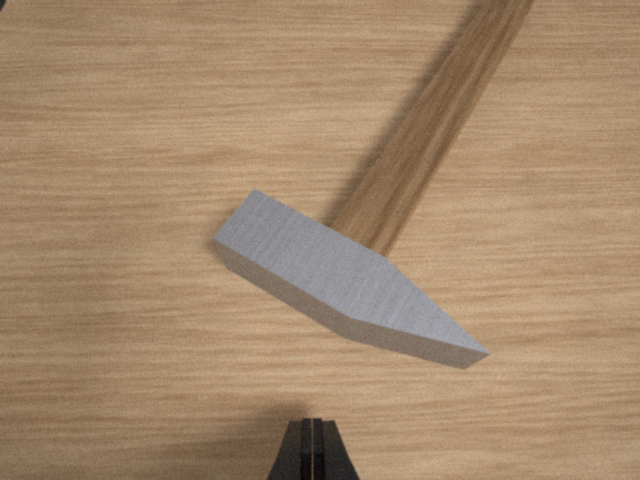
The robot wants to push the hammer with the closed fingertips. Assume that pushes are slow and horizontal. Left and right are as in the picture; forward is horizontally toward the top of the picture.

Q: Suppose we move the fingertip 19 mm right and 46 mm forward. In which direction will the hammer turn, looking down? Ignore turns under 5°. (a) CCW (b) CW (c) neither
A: a
